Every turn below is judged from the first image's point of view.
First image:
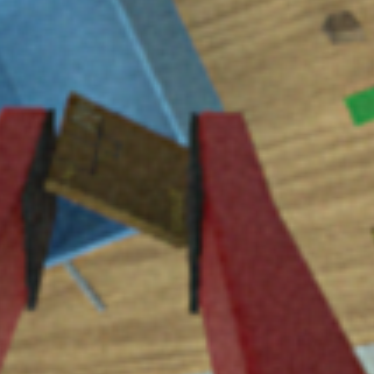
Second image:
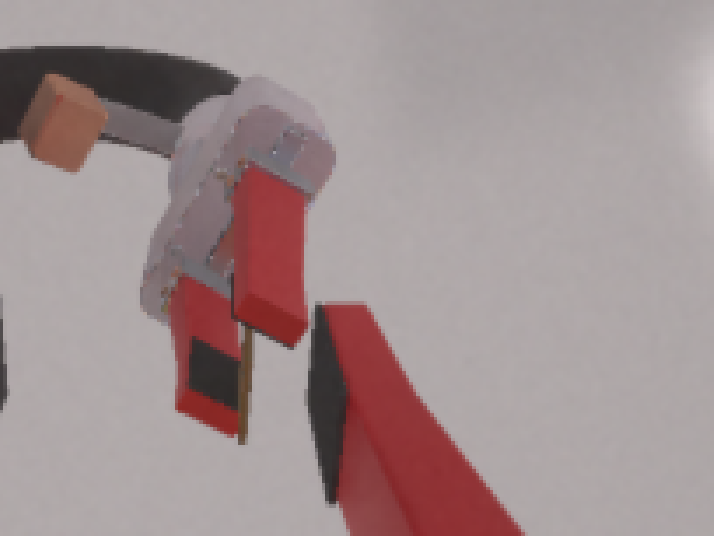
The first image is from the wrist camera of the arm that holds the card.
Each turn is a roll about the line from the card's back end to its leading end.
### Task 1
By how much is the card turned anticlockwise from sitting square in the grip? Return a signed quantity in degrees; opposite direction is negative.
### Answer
-27
